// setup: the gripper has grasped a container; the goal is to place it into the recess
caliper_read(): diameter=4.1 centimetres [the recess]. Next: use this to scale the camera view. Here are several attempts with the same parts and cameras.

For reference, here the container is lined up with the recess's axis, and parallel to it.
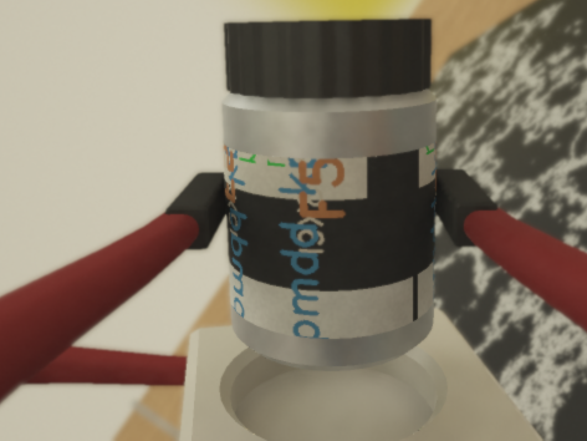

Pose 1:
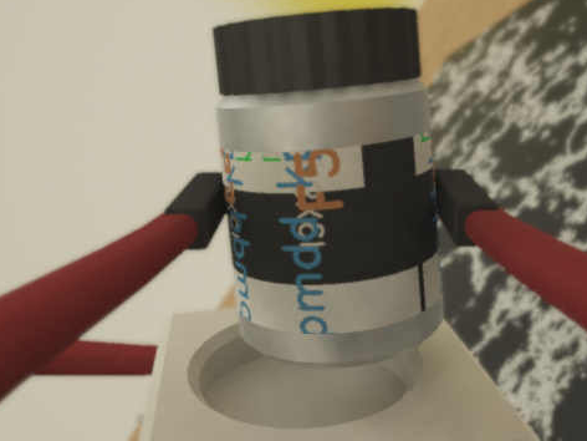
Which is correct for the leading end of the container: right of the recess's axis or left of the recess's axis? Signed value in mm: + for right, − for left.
7
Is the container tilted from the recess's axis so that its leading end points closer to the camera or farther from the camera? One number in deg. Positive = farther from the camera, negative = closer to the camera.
-2
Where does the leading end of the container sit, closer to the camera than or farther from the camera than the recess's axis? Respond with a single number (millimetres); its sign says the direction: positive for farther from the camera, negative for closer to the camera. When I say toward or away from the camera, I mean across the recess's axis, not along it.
1
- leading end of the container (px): [341, 325]

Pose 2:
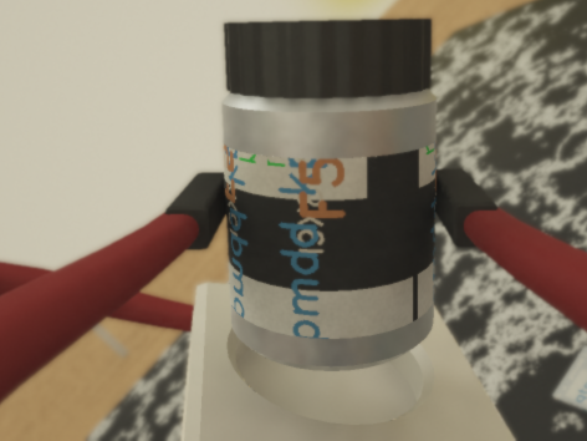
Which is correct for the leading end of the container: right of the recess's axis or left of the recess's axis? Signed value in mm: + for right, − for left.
-1
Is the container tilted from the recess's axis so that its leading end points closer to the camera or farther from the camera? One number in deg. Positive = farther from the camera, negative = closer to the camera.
-3
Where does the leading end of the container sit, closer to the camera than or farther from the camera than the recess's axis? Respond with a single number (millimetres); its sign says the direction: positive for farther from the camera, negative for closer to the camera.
-10
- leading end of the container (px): [332, 323]
